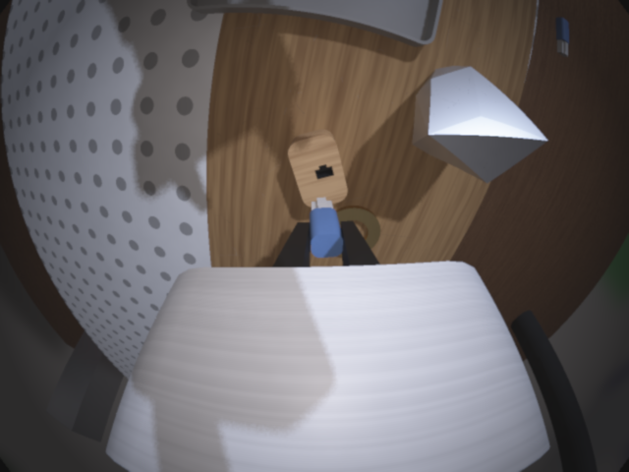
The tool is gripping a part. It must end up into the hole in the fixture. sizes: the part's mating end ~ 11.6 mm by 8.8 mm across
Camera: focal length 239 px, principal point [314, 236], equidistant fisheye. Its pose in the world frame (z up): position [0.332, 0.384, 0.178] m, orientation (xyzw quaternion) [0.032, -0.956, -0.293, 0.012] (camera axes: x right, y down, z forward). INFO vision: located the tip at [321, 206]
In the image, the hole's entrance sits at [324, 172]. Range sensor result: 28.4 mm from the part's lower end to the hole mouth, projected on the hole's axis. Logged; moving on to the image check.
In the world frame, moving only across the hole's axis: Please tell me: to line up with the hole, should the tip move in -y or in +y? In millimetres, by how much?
10.9 mm -y
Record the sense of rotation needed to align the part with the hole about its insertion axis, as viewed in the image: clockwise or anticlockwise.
anticlockwise
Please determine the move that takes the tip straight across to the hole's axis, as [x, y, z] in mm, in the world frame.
[-2.0, -10.9, 0.0]
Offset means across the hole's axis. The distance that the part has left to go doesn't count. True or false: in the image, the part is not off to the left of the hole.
False
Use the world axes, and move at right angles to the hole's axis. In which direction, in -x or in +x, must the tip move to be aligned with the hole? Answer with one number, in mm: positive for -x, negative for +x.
2.0
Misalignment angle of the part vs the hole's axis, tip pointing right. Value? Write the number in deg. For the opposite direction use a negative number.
-1.9
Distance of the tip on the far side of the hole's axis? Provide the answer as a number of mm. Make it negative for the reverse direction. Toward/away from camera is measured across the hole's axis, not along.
10.4
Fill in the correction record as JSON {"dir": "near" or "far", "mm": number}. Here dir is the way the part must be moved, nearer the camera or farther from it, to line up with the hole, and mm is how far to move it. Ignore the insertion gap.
{"dir": "near", "mm": 10.4}
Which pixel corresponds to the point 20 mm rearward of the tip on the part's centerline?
[323, 222]
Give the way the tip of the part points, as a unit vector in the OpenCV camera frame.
[-0.03, -0.53, 0.85]
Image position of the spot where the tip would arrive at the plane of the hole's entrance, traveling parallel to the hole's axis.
[320, 187]
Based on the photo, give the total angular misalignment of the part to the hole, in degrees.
2.8
